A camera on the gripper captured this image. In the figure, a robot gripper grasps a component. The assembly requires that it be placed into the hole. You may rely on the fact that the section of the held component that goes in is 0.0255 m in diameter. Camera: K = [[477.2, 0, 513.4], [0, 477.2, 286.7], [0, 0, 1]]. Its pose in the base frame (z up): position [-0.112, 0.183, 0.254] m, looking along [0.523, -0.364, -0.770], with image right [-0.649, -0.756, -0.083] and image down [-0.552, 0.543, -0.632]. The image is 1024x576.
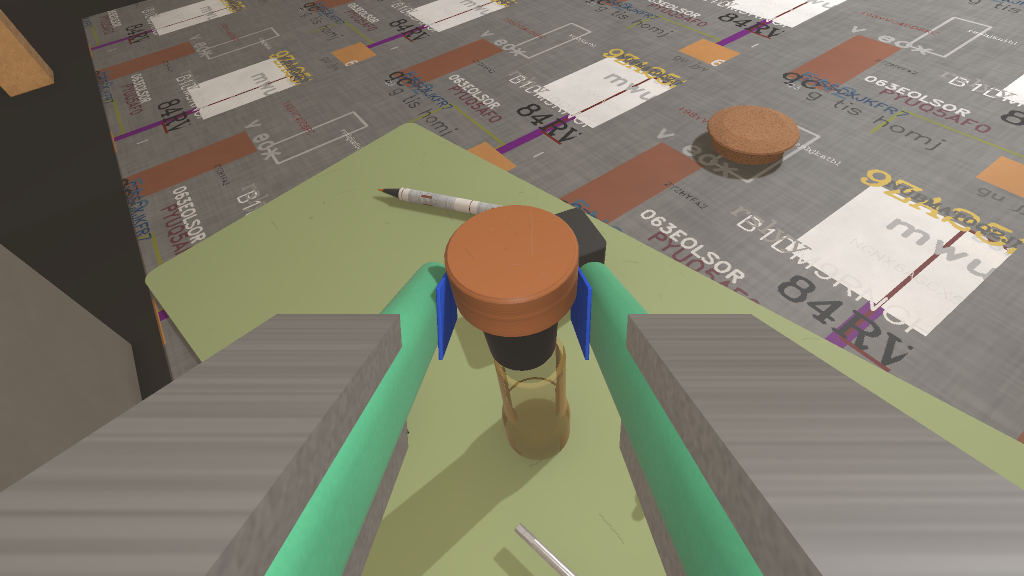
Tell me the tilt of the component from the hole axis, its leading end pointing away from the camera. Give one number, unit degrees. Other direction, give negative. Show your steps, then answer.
If it were straight, the component would be seen about 33° from end-on
It's seen about 33° from end-on
Its top leans 33 - 33 = 0°
Final answer: 0
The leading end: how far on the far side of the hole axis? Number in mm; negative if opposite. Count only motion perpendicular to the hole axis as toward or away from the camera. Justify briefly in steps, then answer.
Leading end at [522, 341], hole at [529, 355]
Gap along the axis ≈ 42.1 mm
Pushed straight in, it lands at [529, 398]
Its miss has a component of 42.1 px toward the camera
Scale that way ≈ 2.14 px/mm
Offset = 42.1 / 2.14 = 19.7 mm
Final answer: -19.7
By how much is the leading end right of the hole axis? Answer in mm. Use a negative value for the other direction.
-2.1
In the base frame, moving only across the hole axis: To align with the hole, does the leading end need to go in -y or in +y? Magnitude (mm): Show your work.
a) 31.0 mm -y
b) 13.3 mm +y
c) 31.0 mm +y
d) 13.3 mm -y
Move right ≈ 2.1 mm, along [-0.59, -0.81, 0.00]
Move away from the camera ≈ 19.7 mm, along [0.81, -0.59, 0.00]
y: 2.1 × -0.81 + 19.7 × -0.59 = -13.3 mm
Final answer: d
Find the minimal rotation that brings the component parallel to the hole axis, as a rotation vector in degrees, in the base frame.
[0, 0, 0]
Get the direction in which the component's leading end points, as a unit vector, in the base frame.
[0.00, 0.00, -1.00]
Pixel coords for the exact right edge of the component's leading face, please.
[555, 337]
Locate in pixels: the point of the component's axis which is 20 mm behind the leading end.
[517, 305]
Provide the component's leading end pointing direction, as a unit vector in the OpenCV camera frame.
[0.08, 0.63, 0.77]
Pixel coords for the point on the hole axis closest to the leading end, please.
[522, 294]
